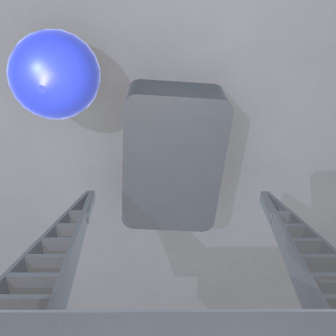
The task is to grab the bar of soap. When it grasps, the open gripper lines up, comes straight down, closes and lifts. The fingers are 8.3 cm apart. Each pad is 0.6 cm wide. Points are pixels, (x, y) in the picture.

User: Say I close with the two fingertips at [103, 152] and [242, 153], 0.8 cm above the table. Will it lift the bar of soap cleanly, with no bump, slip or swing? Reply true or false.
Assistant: true
